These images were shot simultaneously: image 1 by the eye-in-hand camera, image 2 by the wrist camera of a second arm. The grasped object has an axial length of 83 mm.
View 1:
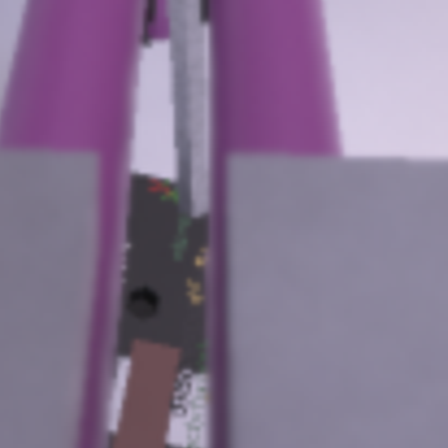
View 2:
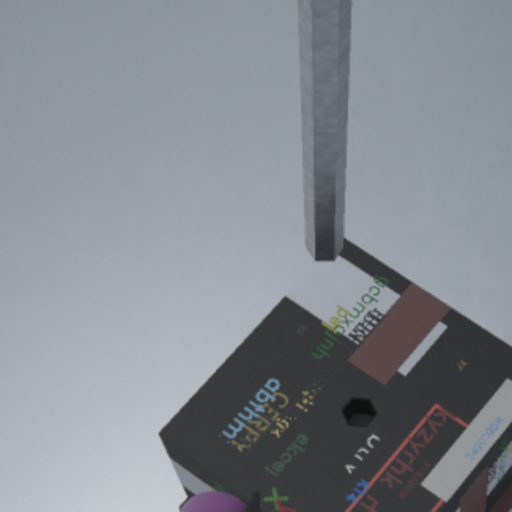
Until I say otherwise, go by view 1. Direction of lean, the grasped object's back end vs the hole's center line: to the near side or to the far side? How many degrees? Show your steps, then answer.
Tip at (193, 203)
30 mm back along its center line: (189, 80)
If it were straight, that would be at (224, 100)
The difference has a component of 10.8 px to the far side
At about 7.87 px/mm, that's 10.8 / 7.87 = 1.4 mm
Its back end leans asin(1.4 / 30) = 3° that way, so its tip points to the near side
So: 3° to the far side

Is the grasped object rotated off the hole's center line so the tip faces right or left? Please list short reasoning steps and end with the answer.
Tip at (193, 203)
30 mm back along its center line: (189, 80)
If it were straight, that would be at (224, 100)
The difference has a component of 39.4 px left
At about 8.73 px/mm, that's 39.4 / 8.73 = 4.5 mm
Its back end leans asin(4.5 / 30) = 9° that way, so its tip points right
So: right

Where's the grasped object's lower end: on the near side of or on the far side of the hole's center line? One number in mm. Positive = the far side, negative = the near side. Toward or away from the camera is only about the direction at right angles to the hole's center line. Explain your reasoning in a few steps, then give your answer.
View 1: tip at (193, 203), hole at (143, 302)
View 2: tip at (324, 247), hole at (359, 411)
Let g be the gap along the axis, d the offset away from view 1's camera, and s the offset to the right in view 1
s ≈ 2.8 mm
In view 1 it looks 13.4 mm out along the axis: 0.34 g + 0.94 d - 0.02 s = 13.4
In view 2 it looks 19.7 mm out along the axis: 0.44 g - 0.59 d + 0.68 s = 19.7
Solving: g = 40.2 mm, d = -0.2 mm
So: -0.2

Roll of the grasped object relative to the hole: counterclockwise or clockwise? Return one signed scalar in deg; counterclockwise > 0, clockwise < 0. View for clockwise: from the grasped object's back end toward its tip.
9

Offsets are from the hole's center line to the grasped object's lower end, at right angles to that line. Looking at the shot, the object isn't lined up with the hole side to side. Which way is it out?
Right

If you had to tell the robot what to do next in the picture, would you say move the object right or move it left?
I'd say move it left.
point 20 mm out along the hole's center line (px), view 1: (157, 253)
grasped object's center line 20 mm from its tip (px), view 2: (324, 165)
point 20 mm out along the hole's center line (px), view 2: (350, 345)
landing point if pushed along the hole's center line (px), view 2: (345, 399)
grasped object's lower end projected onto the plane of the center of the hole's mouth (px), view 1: (161, 309)

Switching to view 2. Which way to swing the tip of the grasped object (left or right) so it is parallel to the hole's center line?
right
